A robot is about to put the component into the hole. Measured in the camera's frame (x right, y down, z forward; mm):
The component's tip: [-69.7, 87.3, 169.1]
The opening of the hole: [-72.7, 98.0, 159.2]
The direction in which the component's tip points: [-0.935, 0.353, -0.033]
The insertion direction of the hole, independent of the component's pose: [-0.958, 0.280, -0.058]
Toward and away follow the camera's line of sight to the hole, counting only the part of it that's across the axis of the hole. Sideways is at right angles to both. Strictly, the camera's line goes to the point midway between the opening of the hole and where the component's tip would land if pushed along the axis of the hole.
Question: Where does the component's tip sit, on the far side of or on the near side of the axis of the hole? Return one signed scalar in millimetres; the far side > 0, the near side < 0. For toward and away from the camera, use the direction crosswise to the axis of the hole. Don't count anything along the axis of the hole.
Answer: 5.2
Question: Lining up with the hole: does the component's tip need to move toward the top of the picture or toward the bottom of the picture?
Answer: Down
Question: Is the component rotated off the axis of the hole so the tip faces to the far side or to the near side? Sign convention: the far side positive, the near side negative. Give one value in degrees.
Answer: 3
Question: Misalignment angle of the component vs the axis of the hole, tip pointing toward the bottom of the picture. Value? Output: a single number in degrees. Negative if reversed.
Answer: 4
